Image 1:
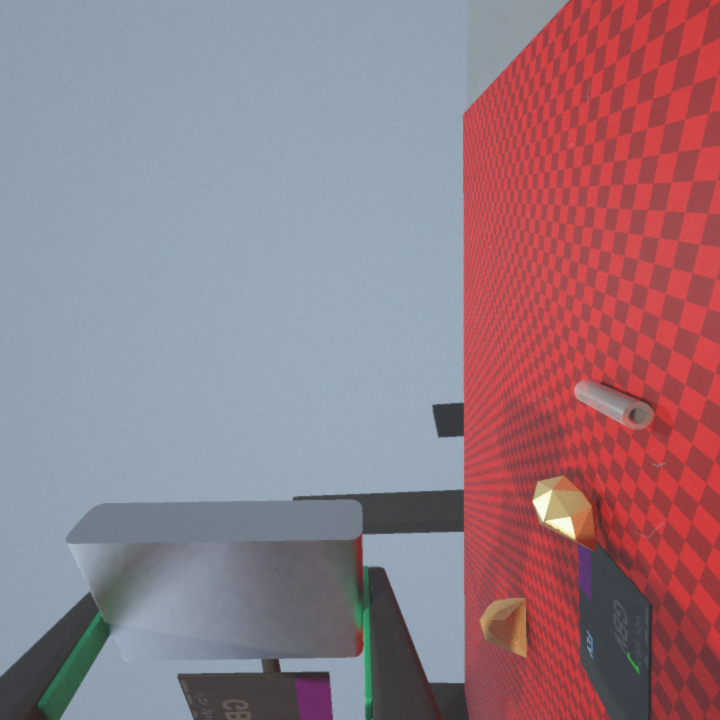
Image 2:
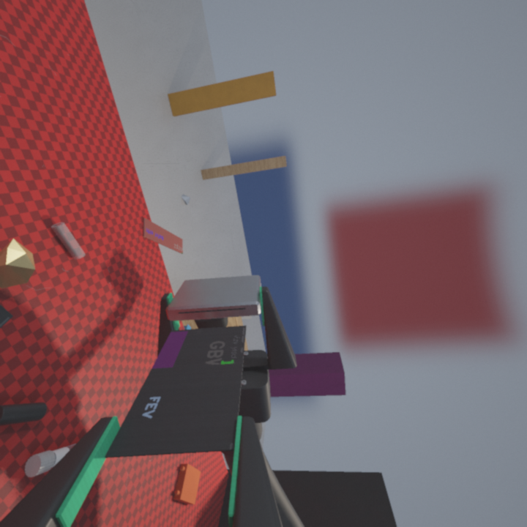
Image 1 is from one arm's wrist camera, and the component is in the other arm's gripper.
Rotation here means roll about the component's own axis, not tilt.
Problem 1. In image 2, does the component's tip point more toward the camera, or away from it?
Away
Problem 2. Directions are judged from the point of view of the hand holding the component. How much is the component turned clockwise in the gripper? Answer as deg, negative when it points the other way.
-5
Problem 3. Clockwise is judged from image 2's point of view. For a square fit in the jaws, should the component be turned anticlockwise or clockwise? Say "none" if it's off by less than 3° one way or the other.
Clockwise
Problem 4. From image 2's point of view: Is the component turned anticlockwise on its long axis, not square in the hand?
Yes
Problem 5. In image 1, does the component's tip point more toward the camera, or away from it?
Toward
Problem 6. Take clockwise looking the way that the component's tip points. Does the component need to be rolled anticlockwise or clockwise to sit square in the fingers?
Clockwise
